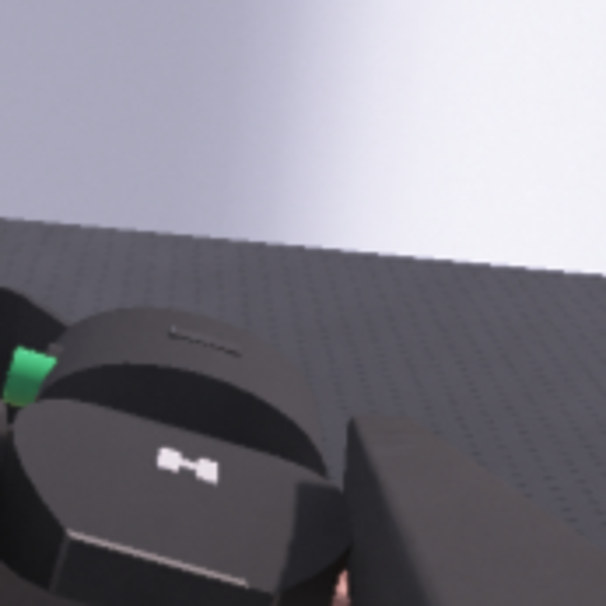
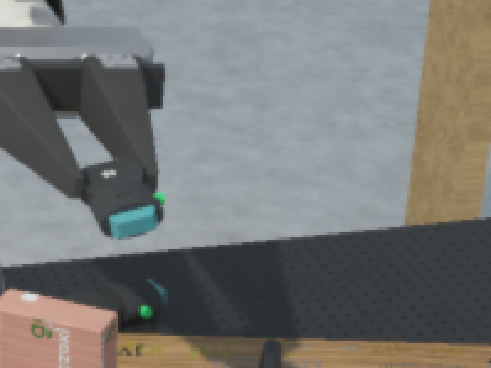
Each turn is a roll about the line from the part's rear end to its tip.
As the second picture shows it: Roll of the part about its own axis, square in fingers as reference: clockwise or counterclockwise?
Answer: Counterclockwise
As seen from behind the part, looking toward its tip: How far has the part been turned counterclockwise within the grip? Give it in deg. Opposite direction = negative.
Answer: -14
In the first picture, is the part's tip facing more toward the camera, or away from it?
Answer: Away
